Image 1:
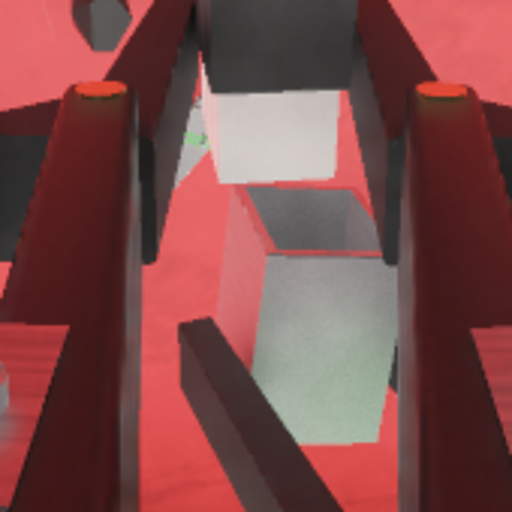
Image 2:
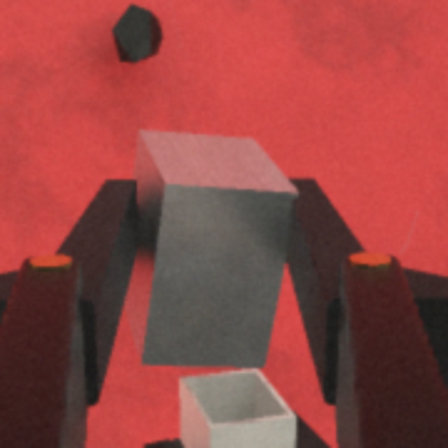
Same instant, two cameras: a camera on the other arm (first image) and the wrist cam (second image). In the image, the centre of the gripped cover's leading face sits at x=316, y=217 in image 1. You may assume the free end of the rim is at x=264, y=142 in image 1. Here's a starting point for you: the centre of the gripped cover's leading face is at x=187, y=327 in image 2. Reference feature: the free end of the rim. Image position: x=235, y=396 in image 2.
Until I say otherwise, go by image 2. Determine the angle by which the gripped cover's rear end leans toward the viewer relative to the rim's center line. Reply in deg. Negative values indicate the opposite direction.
6
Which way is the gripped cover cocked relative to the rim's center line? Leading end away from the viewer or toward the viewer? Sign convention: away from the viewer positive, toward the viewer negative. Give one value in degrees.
6
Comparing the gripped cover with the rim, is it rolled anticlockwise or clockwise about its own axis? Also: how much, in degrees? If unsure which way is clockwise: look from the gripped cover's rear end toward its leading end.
2° clockwise
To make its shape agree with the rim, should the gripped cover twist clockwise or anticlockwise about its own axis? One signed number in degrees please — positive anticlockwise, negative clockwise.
2
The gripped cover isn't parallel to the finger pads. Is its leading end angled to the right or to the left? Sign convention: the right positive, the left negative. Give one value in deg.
-9
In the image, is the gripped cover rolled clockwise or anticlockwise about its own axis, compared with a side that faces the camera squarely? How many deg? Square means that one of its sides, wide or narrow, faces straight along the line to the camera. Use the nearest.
15° anticlockwise
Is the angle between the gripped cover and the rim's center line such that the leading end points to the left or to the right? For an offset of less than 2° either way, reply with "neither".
left
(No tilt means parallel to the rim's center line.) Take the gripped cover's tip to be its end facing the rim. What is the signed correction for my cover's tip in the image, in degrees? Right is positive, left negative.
9°
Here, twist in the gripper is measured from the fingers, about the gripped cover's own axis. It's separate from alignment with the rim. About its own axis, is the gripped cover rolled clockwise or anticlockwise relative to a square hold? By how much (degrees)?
12° anticlockwise
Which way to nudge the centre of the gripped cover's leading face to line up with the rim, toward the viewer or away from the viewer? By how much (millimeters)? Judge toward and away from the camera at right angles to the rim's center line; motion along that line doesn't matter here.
0.9 mm away
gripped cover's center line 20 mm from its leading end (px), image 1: x=299, y=336
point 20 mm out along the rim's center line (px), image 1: x=261, y=261
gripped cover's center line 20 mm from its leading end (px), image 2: x=204, y=222
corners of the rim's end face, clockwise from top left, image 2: x=179, y=377, x=257, y=368, x=296, y=416, x=209, y=428
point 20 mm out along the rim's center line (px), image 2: x=235, y=291
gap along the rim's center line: 13.7 mm
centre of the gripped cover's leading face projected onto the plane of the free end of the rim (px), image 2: x=188, y=398
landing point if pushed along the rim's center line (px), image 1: x=321, y=135
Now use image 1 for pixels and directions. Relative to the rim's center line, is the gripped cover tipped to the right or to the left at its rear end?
left
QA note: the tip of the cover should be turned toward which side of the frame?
Left
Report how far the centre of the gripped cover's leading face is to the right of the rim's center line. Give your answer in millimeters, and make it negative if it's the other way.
8.0
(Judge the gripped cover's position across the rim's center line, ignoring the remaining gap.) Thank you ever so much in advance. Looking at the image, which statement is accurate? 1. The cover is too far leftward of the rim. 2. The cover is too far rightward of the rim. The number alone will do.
2
